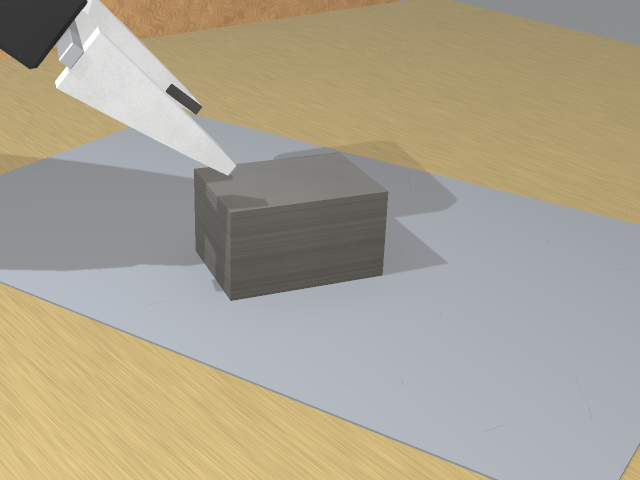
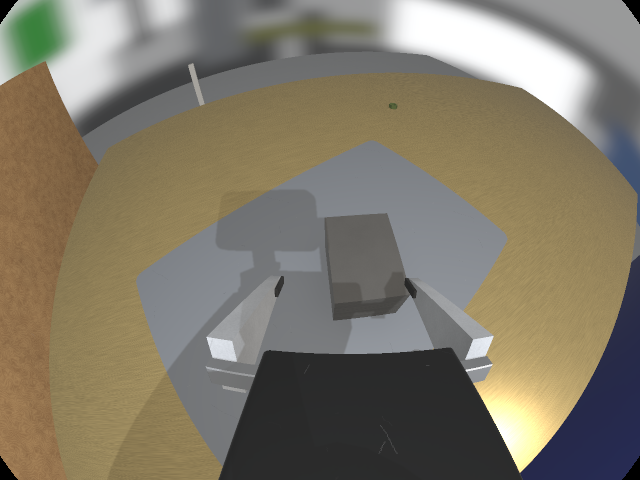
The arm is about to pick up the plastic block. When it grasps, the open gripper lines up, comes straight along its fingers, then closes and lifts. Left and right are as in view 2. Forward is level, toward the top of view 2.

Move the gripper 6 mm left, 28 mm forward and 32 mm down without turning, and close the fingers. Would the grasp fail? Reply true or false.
true
